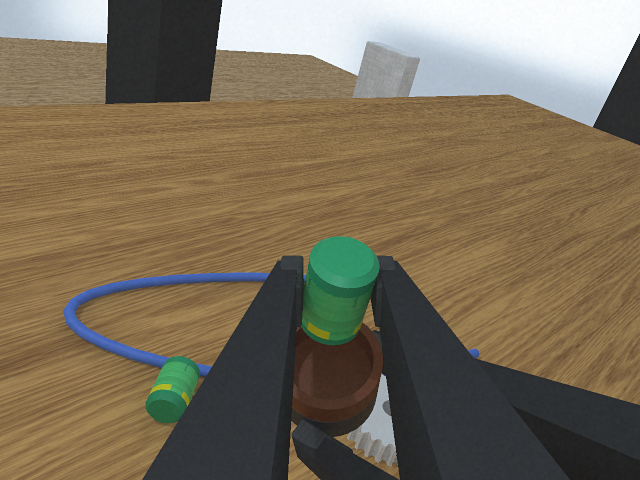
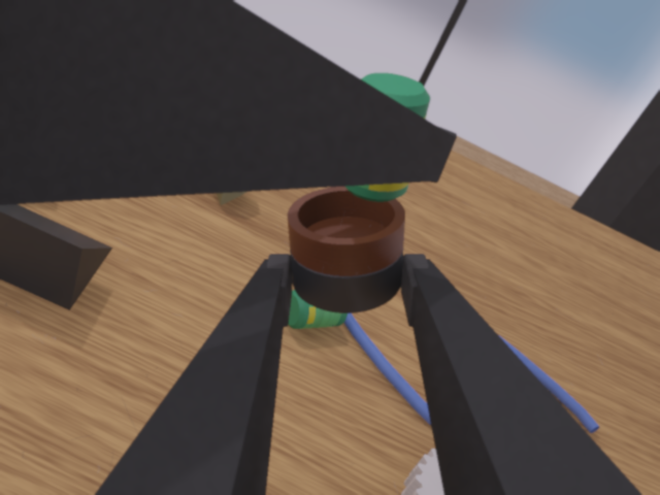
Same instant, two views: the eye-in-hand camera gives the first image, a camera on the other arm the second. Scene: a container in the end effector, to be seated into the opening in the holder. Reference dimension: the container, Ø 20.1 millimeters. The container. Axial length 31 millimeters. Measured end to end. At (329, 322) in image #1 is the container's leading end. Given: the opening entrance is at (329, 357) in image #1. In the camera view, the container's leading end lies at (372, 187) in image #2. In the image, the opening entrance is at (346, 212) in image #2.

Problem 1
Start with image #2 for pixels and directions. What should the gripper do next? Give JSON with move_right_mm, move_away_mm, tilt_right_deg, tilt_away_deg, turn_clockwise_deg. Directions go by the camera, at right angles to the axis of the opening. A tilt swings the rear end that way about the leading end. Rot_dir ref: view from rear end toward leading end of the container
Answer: {"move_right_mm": -7.6, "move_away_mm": -5.9, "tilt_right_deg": -10, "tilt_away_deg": 3, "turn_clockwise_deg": 0}
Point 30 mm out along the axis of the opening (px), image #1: (330, 306)
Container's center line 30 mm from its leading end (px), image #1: (345, 259)
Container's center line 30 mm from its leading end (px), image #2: (393, 87)
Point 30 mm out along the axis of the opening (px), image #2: (344, 111)
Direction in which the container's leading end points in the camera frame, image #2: [-0.14, 0.80, 0.59]
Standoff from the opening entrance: 5 mm
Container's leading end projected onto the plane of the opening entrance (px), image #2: (372, 202)
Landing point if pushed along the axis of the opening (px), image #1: (328, 330)
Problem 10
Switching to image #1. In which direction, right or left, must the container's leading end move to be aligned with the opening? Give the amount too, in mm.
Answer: 0 mm
